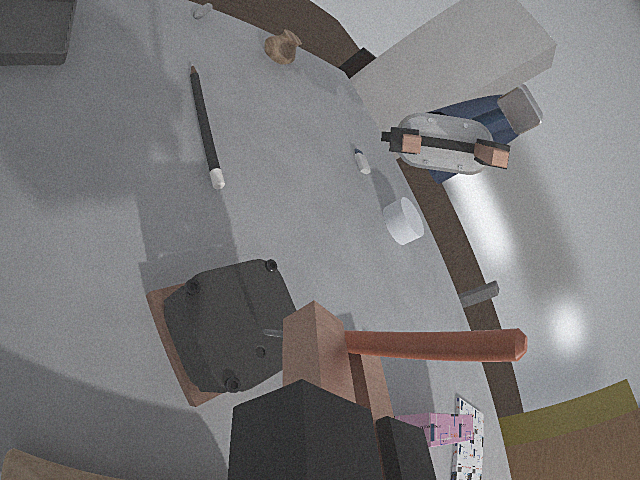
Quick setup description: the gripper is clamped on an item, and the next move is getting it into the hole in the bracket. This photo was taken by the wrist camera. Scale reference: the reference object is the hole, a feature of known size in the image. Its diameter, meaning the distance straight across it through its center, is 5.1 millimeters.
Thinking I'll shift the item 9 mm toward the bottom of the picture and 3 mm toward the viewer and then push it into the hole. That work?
Not yet. Swing the item's tail end 12° toward the top of the picture and 9° away from the viewer, pivoting on its tip. Then make that move, and push it straight in.
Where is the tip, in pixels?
(262, 331)
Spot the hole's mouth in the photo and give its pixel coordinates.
(260, 351)
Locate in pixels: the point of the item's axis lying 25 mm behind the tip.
(294, 335)
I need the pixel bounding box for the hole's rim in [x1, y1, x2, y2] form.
[256, 346, 265, 357]
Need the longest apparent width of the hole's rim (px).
12
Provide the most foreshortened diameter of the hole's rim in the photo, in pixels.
9
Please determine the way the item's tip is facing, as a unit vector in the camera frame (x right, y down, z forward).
[-0.63, 0.19, 0.75]
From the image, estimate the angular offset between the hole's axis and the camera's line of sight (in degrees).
35
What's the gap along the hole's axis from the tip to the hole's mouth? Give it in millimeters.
1 mm
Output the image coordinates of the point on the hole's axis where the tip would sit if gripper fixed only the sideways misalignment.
(262, 351)
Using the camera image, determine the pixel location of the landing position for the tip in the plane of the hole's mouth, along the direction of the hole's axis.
(260, 331)
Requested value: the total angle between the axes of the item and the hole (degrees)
15
